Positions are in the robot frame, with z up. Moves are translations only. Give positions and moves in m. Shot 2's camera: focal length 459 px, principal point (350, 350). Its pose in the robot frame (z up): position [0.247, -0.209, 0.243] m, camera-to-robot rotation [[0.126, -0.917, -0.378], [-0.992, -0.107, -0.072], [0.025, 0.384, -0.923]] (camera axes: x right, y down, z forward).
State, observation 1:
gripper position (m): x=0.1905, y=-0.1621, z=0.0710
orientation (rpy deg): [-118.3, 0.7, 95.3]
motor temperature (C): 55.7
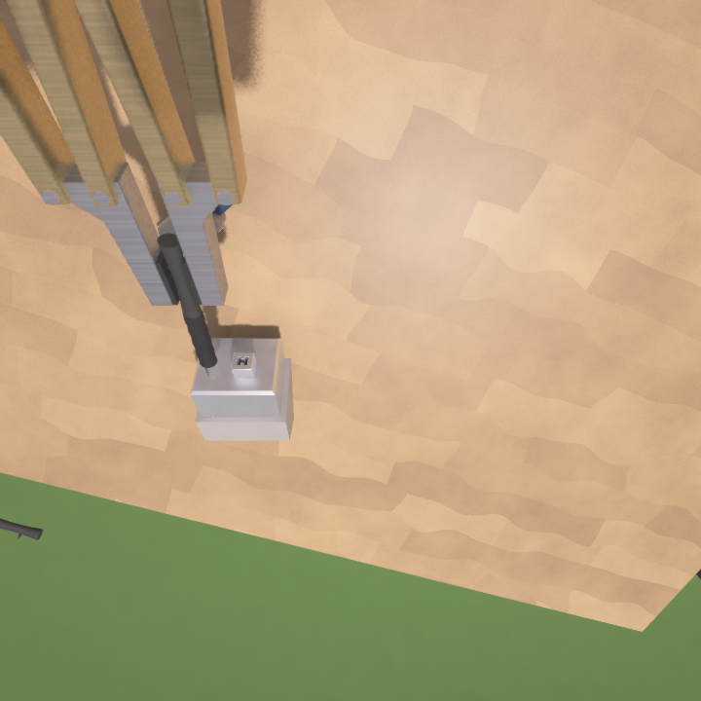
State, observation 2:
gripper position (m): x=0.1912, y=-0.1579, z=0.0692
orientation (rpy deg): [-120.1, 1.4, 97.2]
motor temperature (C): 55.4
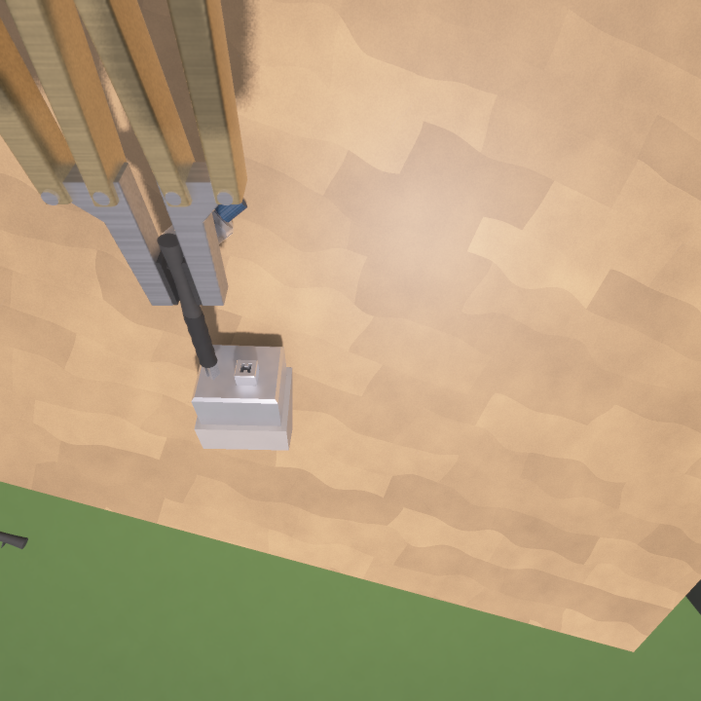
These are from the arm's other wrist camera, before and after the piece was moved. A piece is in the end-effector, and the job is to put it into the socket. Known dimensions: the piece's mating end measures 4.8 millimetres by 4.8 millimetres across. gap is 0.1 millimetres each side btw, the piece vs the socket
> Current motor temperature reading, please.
55.4 C
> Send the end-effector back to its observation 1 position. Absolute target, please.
x=0.1905, y=-0.1621, z=0.0710
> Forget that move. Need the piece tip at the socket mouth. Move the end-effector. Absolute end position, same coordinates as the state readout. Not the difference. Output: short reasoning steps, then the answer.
Now at x=0.1912, y=-0.1579, z=0.0692
Move by x=0.0015, y=-0.0140, z=-0.0078
x: 0.1912 + 0.0015 = 0.1927
y: -0.1579 - 0.0140 = -0.1719
z: 0.0692 - 0.0078 = 0.0614
So: x=0.1927, y=-0.1719, z=0.0614
